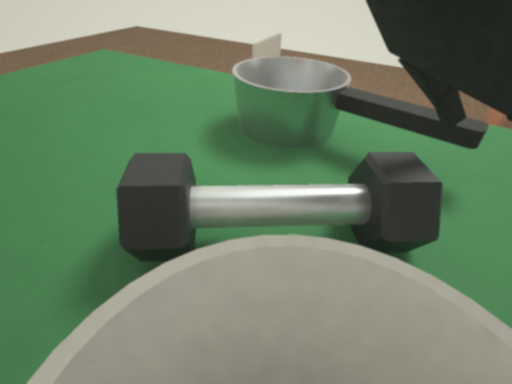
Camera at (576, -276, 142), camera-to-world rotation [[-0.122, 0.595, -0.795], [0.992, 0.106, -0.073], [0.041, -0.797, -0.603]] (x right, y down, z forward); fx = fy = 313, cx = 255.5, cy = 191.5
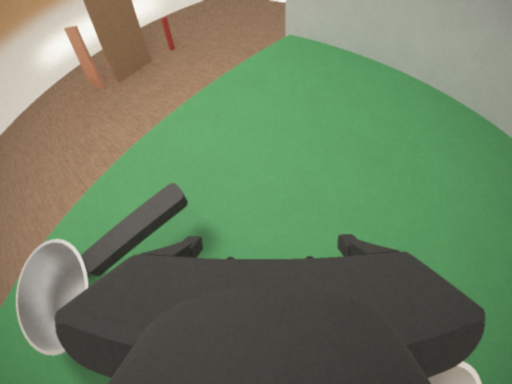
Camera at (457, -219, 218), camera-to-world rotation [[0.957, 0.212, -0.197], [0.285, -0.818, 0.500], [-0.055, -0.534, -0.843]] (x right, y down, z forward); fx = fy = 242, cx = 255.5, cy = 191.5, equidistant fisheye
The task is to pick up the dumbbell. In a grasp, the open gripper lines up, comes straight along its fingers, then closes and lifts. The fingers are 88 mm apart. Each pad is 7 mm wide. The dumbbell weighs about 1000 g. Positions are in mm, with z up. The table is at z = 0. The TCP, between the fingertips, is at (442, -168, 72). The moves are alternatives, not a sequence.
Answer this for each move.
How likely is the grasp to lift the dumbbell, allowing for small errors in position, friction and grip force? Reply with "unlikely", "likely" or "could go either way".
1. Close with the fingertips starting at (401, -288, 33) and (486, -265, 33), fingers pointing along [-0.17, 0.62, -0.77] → could go either way
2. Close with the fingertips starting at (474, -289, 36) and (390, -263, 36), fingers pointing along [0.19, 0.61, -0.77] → unlikely
